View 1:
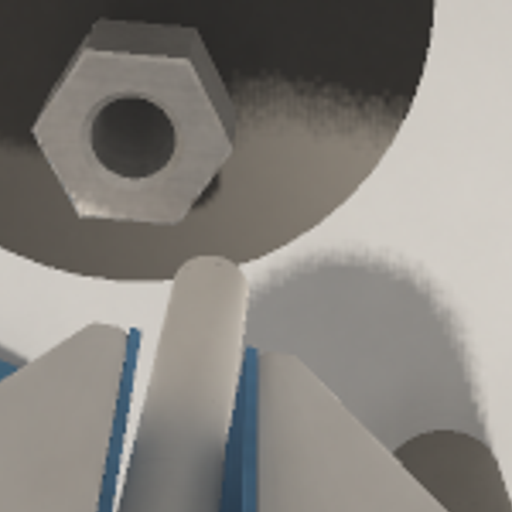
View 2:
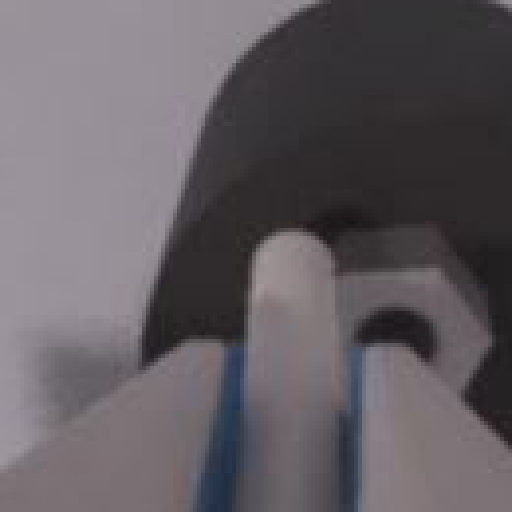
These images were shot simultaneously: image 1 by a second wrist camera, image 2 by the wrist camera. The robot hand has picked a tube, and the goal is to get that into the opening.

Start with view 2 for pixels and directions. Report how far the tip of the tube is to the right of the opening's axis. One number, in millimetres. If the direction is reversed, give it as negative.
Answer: -8.9
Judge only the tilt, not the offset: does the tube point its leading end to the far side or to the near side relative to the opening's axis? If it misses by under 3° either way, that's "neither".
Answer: neither
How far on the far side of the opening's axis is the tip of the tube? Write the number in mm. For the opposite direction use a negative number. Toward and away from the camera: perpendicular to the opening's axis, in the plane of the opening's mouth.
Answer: -10.1
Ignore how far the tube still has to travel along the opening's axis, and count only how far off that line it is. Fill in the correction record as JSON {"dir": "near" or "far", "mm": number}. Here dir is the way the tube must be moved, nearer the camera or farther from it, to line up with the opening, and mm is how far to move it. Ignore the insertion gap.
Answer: {"dir": "far", "mm": 10.1}
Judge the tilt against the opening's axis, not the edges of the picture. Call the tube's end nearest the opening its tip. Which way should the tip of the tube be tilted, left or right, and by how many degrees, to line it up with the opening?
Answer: Right, 2 degrees
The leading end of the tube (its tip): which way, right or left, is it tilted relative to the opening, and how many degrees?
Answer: Left, 2°
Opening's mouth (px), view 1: (132, 141)
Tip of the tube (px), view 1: (210, 290)
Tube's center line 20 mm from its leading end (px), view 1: (187, 410)
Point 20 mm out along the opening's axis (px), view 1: (105, 235)
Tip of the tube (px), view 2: (293, 269)
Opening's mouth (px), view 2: (395, 350)
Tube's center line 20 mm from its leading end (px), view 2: (291, 383)
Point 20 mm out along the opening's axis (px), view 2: (401, 471)
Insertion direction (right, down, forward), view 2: [0.00, -0.46, 0.89]
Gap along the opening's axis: 5.2 mm
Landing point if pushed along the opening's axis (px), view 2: (295, 244)
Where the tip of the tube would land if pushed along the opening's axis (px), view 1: (213, 264)
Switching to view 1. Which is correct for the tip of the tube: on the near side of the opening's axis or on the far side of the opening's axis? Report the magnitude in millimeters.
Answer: 10.1 mm to the far side
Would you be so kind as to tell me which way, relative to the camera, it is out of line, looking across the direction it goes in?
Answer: Away from the camera
